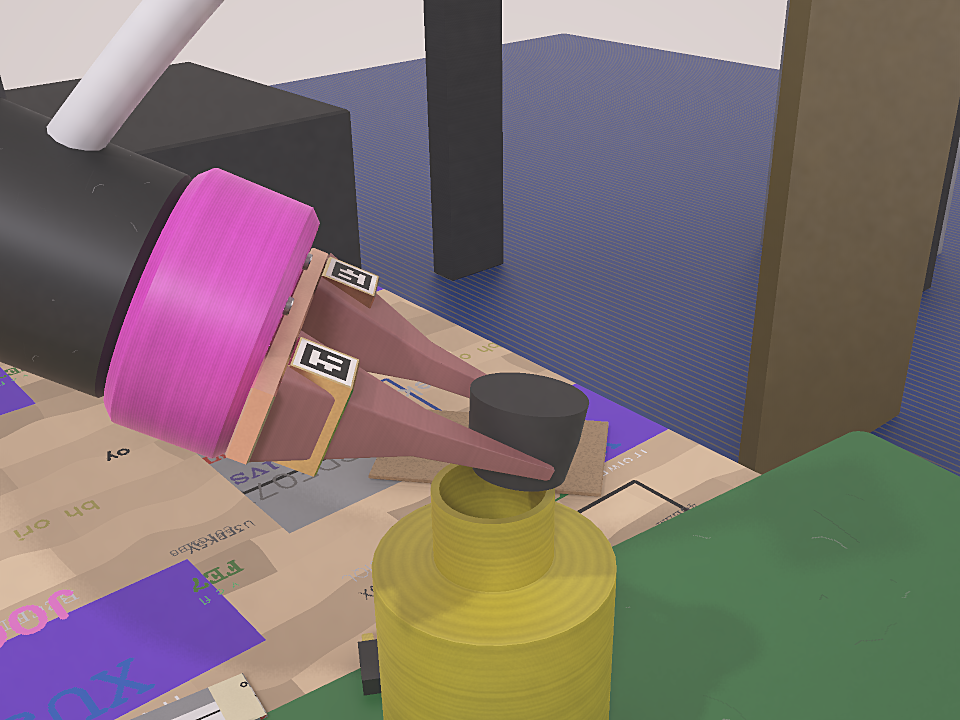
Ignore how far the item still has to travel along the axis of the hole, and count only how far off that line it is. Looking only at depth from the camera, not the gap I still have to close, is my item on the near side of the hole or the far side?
It's on the near side.
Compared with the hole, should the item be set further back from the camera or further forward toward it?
Further back
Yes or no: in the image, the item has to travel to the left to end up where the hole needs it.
Yes
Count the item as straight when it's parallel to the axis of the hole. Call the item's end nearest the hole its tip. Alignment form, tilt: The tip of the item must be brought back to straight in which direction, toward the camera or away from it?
The tip must be brought back 8° away from the camera.
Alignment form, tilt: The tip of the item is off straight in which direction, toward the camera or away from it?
The tip is off straight by 8° toward the camera.
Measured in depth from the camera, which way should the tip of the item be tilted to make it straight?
Away from the camera
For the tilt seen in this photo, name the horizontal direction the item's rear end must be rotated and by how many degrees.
Left, 8°
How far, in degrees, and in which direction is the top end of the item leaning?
8° to the right
